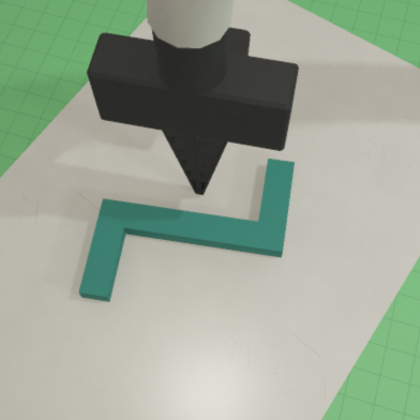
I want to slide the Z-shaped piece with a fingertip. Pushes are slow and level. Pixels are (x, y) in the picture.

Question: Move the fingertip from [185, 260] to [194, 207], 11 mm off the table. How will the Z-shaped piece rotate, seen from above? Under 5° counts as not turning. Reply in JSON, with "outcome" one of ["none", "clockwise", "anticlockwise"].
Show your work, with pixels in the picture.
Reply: In the picture, it goes mostly up.
The center of mass is at [191, 227].
The push's line passes through the center of mass.
Pushing up, through the center of mass, slides it with almost no turn.
Answer: {"outcome": "none"}
